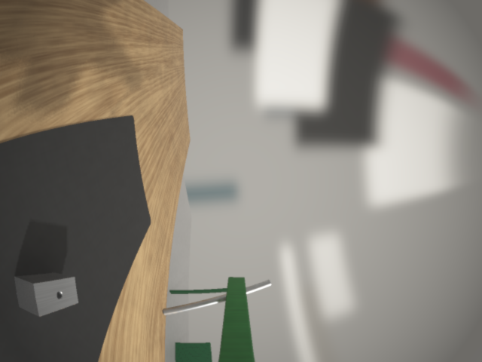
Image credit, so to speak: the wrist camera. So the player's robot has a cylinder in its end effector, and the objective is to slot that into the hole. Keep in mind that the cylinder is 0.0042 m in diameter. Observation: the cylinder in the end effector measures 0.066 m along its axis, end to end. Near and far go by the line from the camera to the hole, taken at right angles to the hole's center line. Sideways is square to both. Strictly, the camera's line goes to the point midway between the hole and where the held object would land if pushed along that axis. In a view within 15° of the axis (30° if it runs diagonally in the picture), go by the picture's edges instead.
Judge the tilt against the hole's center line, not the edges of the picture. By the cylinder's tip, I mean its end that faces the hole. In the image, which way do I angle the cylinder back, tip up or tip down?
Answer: Tip up

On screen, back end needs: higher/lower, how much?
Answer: Lower, 13°

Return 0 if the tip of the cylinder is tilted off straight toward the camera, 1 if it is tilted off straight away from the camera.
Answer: 0
